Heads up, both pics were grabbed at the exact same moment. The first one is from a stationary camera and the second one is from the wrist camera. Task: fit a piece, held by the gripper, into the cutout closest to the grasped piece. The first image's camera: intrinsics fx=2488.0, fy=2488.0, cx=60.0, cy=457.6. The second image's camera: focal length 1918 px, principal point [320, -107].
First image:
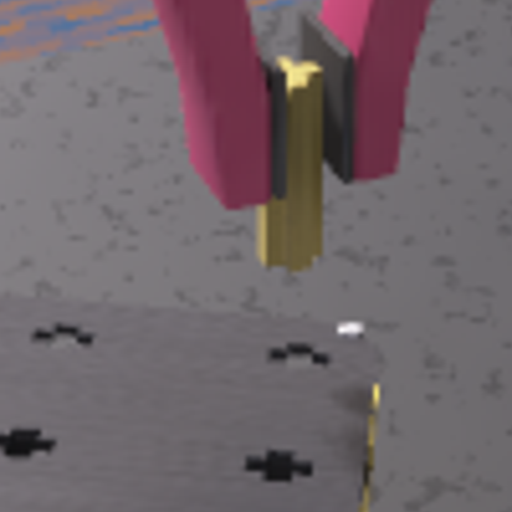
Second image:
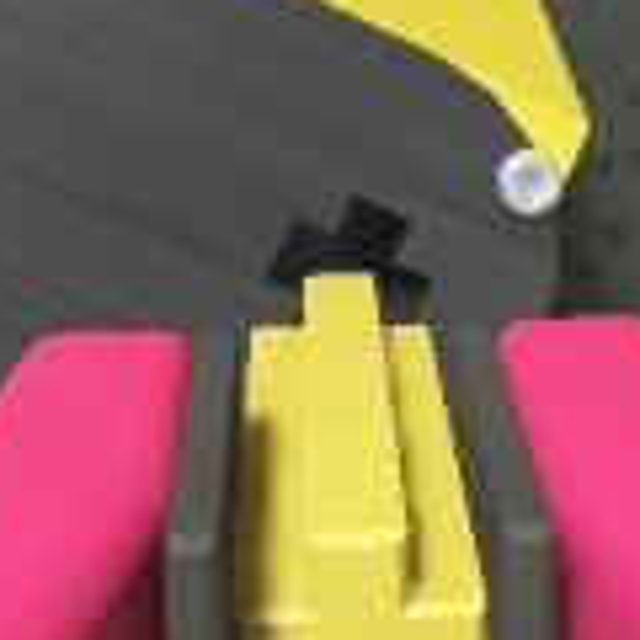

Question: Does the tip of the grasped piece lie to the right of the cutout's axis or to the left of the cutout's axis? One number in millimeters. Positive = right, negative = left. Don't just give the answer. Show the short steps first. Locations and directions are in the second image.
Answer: Tip at [340, 358], cutout at [351, 282]
Gap along the axis ≈ 20.5 mm
Pushed straight in, it lands at [300, 300]
Its miss has a component of 51.0 px left
Scale that way ≈ 13.95 px/mm
Offset = 51.0 / 13.95 = 3.7 mm
Final answer: -3.7
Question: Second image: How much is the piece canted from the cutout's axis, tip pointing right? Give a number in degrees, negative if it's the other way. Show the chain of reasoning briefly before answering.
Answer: Tip at [340, 358]
30 mm back along its center line: [355, 579]
If it were straight, that would be at [430, 492]
The difference has a component of 74.4 px left
At about 22.03 px/mm, that's 74.4 / 22.03 = 3.4 mm
Its rear end leans asin(3.4 / 30) = 7° that way, so its tip points right
Final answer: 7
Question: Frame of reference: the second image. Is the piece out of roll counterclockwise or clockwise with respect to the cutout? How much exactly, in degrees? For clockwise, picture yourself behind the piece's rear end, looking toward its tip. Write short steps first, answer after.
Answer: Across its tip, its midline runs from [260, 360] to [419, 355]
Matched to the cutout, that would run from [268, 324] to [411, 391]
So it's rolled about 27° counterclockwise
Final answer: 27 deg counterclockwise
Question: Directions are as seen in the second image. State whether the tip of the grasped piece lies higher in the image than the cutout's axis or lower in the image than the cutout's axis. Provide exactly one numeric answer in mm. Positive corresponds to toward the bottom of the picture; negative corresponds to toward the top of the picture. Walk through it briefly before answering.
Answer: Tip at [340, 358], cutout at [351, 282]
Gap along the axis ≈ 20.5 mm
Pushed straight in, it lands at [300, 300]
Its miss has a component of 16.5 px toward the bottom of the picture
Scale that way ≈ 14.16 px/mm
Offset = 16.5 / 14.16 = 1.2 mm
Final answer: 1.2
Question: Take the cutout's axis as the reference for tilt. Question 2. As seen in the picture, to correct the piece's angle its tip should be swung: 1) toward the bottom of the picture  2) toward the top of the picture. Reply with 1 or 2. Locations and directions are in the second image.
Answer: 1
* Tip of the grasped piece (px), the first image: [289, 258]
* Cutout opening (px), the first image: [299, 356]
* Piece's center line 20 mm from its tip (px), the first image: [289, 160]
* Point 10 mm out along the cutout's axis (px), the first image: [302, 307]
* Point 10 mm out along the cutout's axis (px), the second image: [373, 307]
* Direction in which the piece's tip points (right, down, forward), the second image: [-0.01, -0.09, 1.00]
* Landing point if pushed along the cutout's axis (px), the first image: [283, 361]
